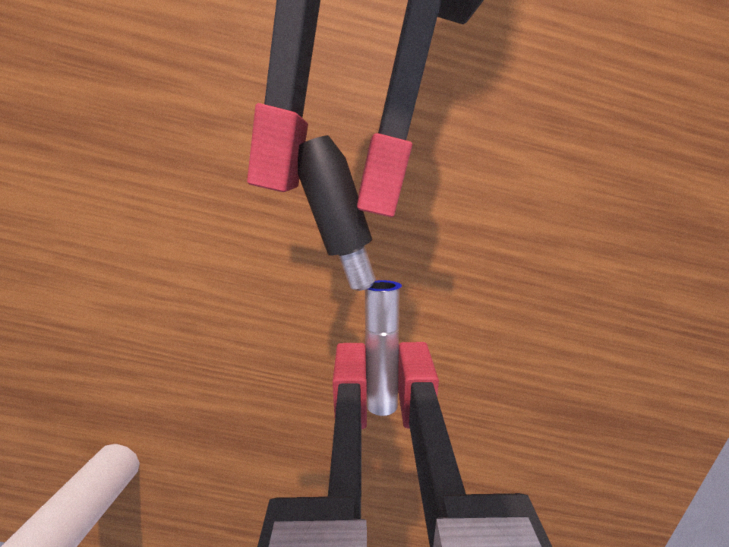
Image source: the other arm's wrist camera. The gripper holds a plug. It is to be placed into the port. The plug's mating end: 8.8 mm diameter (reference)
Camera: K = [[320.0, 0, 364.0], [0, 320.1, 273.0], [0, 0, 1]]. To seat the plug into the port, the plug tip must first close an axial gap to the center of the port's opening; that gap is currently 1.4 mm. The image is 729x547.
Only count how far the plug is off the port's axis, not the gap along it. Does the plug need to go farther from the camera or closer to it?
Farther from the camera, by 6 mm.
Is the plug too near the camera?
Yes
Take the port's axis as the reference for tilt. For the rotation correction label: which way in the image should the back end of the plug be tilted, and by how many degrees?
Right, 17°
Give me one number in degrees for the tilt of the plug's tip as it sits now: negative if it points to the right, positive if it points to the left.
-17°
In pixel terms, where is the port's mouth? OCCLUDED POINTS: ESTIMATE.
(381, 285)
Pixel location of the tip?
(364, 286)
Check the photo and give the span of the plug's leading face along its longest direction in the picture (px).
19 px
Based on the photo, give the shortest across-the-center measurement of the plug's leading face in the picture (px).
6 px
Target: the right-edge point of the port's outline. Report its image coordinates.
(395, 285)
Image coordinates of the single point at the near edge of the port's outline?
(382, 289)
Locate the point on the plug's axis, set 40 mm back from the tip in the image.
(320, 163)
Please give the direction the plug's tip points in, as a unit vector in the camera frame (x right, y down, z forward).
[0.31, 0.91, 0.28]
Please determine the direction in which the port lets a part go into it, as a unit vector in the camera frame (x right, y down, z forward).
[0.01, 0.97, 0.23]
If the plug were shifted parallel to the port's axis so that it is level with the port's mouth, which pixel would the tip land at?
(364, 290)
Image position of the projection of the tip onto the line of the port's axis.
(381, 281)
